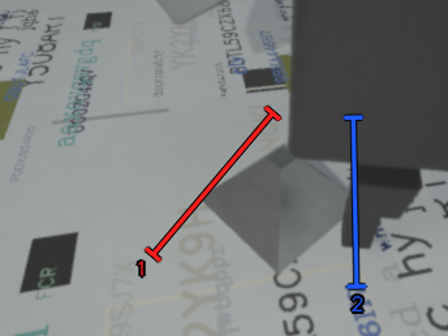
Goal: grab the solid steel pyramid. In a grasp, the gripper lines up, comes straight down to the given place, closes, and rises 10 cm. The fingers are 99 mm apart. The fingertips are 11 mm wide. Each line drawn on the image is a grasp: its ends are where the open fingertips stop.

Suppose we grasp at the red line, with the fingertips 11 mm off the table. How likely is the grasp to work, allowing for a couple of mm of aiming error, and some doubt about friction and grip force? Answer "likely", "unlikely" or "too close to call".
unlikely
